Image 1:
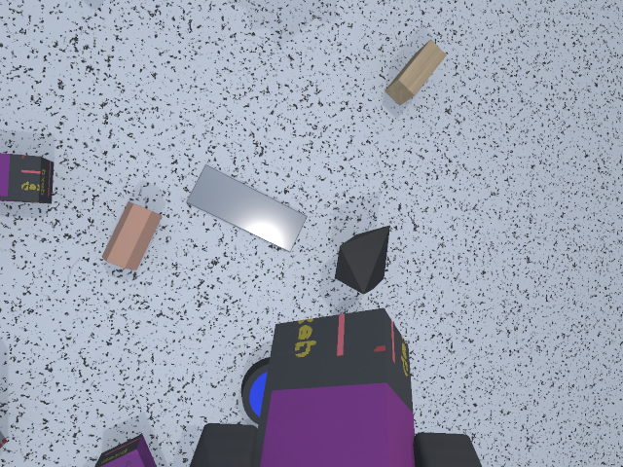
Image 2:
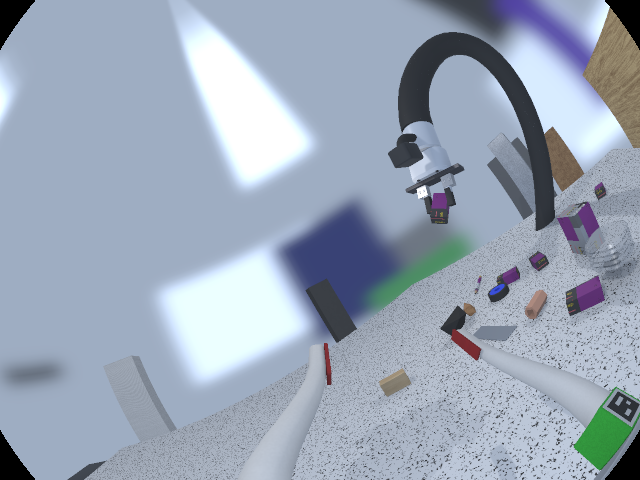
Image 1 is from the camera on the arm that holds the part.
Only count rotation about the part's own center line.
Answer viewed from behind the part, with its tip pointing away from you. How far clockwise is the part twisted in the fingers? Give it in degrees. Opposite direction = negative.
-26
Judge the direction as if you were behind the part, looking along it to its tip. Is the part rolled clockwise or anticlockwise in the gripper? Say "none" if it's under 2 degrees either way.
Anticlockwise
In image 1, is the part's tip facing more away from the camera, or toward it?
Away
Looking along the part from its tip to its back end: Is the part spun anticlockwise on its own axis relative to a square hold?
No
